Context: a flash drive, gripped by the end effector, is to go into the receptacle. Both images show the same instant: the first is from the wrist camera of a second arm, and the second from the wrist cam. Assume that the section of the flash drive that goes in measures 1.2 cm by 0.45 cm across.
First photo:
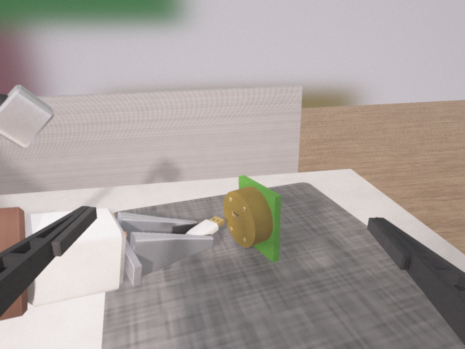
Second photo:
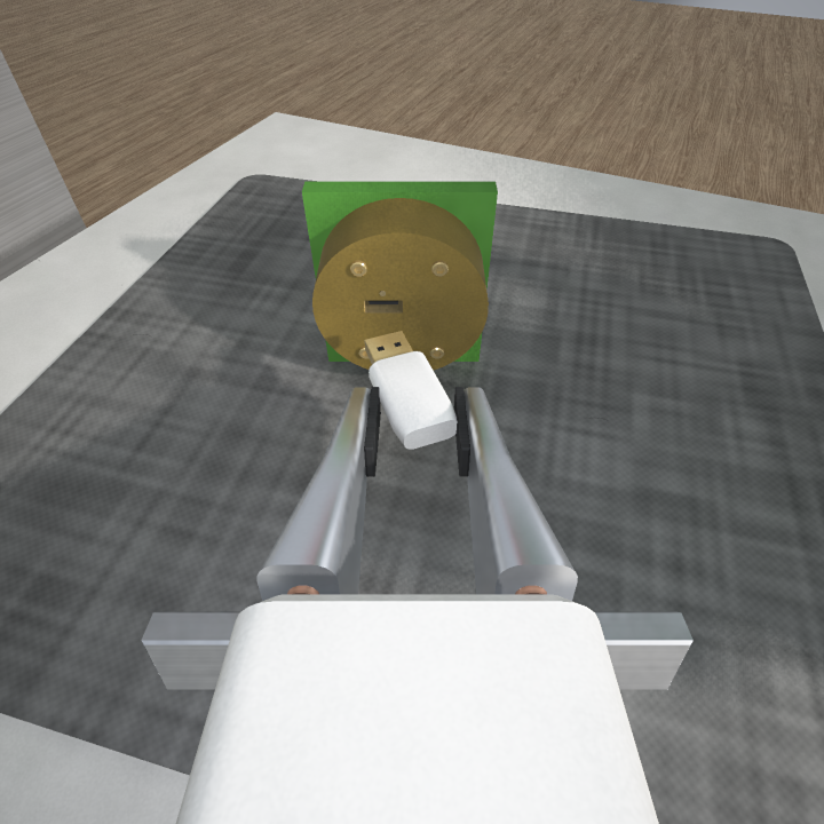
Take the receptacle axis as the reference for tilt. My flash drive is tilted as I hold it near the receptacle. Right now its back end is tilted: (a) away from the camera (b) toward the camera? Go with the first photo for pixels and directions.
b

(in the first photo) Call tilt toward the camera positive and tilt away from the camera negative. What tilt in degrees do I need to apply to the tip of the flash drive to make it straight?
+17°

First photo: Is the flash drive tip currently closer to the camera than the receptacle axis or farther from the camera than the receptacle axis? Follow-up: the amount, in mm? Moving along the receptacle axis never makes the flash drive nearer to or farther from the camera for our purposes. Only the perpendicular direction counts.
closer, 1 mm

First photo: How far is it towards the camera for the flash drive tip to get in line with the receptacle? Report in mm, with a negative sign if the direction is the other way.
-1

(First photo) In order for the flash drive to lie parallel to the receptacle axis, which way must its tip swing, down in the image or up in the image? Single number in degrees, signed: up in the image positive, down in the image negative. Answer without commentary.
-12

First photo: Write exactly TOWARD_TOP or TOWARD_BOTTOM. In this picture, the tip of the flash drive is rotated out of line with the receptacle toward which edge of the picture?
TOWARD_TOP

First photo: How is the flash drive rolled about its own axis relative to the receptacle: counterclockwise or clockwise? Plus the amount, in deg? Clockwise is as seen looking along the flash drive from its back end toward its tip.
0°

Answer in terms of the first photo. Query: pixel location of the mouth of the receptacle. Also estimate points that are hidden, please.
(235, 215)

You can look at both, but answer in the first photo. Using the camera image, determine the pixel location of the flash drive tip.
(219, 219)

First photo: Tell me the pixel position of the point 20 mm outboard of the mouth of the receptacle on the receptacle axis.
(218, 220)

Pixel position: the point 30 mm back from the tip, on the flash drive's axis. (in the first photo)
(199, 233)

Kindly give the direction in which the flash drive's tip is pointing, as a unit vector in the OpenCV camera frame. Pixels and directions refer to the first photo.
[0.60, -0.32, 0.73]

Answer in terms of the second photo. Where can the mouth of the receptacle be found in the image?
(383, 306)

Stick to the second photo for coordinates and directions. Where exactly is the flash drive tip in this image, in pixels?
(383, 340)

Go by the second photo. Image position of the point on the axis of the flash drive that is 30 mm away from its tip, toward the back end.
(418, 409)

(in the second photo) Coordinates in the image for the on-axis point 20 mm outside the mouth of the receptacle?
(380, 347)

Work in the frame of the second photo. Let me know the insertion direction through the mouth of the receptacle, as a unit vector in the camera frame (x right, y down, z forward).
[0.00, -0.74, 0.67]

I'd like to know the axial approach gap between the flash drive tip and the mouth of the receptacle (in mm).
18 mm

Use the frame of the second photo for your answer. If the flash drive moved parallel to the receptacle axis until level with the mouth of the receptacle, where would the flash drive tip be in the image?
(385, 303)

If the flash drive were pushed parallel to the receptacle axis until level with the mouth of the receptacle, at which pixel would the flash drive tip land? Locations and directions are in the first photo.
(235, 214)

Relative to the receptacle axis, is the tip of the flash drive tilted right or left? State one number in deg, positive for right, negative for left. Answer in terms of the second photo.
-21

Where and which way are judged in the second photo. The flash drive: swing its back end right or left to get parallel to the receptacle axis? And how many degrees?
left, 21°
